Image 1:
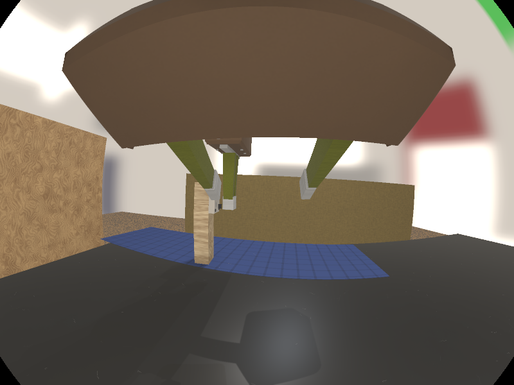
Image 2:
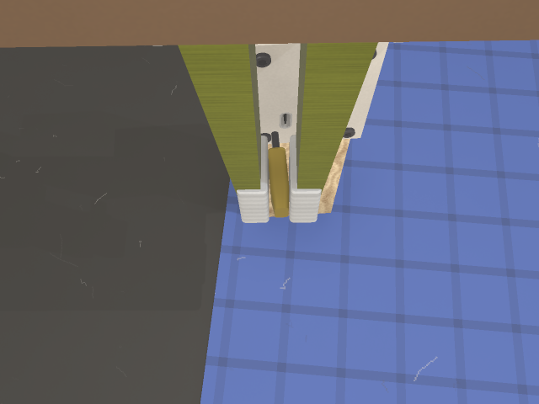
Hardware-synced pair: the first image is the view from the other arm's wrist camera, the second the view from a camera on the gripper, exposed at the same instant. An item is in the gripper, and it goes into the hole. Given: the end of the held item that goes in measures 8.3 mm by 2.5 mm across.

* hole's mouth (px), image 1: (216, 204)
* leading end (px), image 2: (274, 136)
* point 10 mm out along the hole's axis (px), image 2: (288, 145)
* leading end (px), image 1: (218, 206)
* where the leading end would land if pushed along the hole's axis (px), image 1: (215, 206)
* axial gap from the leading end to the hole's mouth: 5 mm
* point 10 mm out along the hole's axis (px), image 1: (221, 204)
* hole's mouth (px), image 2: (285, 120)

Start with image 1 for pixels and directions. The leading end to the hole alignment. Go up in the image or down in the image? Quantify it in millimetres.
up, 3 mm
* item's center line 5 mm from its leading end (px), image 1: (220, 206)
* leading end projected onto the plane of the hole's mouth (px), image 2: (273, 125)

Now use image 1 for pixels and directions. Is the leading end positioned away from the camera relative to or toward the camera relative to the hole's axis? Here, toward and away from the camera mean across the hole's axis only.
toward

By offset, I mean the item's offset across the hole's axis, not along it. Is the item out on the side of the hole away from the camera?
No
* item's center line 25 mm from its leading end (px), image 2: (280, 203)
